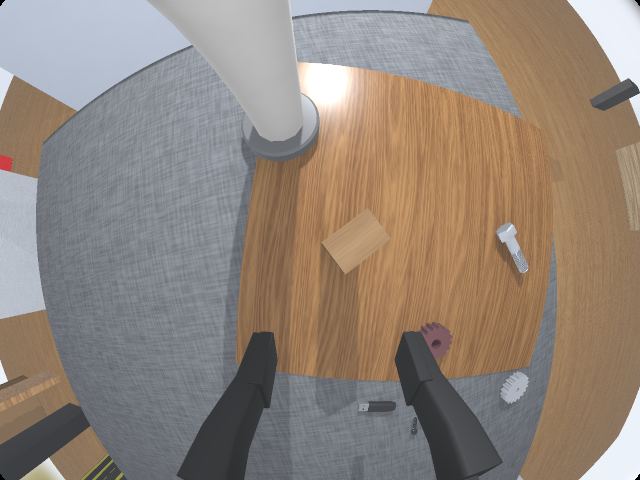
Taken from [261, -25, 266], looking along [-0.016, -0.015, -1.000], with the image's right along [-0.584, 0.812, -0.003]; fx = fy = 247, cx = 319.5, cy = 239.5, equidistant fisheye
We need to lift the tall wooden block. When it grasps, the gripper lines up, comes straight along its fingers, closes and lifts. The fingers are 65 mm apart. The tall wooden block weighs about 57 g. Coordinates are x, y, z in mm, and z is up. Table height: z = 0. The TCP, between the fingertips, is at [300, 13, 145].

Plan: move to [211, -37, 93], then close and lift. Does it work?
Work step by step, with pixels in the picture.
Open fingertips: [302, 178] and [391, 181]
Their height above the table: 93 mm
Way in: clear.
The fingers overlap it by 43 mm from their tips.
They only catch its edge, so the first finger pushes it aside.
Answer: No

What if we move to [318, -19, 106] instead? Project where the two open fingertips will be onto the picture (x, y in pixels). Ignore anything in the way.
[232, 315] and [326, 320]
